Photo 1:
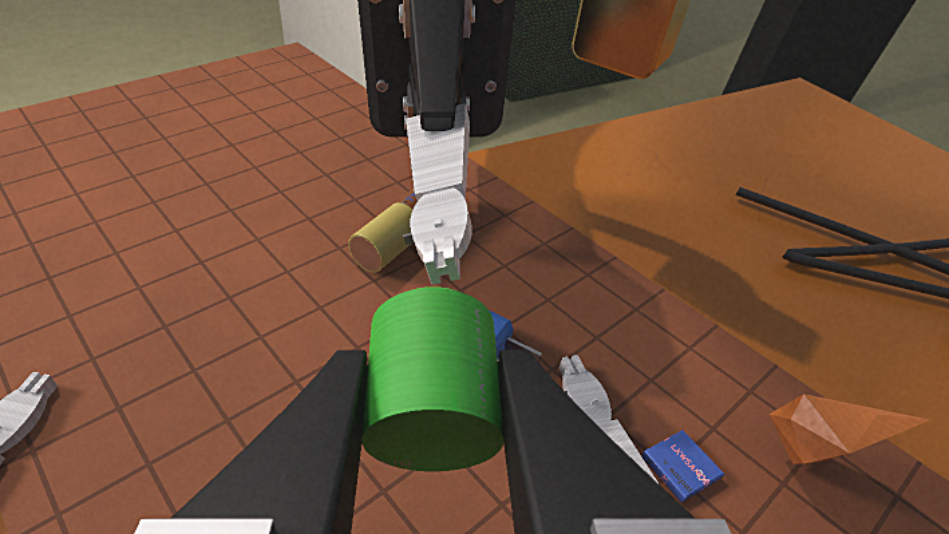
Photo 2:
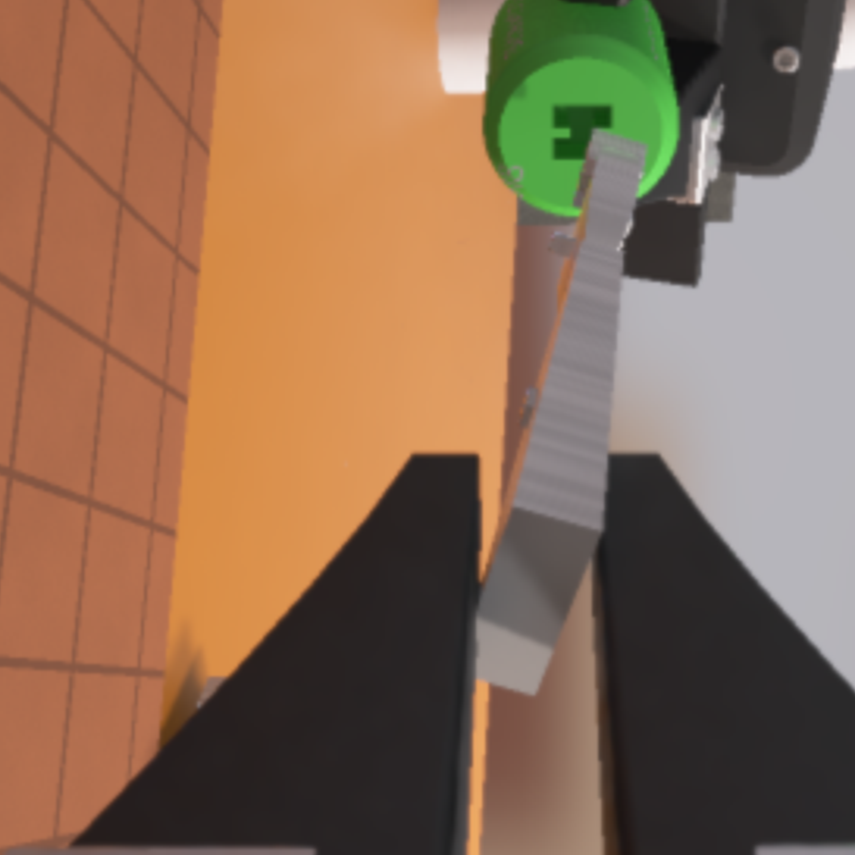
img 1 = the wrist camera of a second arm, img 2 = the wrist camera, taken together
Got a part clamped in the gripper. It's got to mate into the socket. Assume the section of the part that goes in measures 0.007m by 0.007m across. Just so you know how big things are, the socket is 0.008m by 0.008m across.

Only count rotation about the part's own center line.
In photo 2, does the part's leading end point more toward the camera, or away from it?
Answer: away

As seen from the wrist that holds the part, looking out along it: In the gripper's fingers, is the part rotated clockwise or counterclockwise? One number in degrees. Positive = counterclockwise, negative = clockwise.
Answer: -14.5

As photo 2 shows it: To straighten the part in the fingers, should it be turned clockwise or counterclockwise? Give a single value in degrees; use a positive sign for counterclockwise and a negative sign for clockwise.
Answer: 14.5

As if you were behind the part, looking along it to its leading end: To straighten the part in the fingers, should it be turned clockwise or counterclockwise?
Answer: counterclockwise
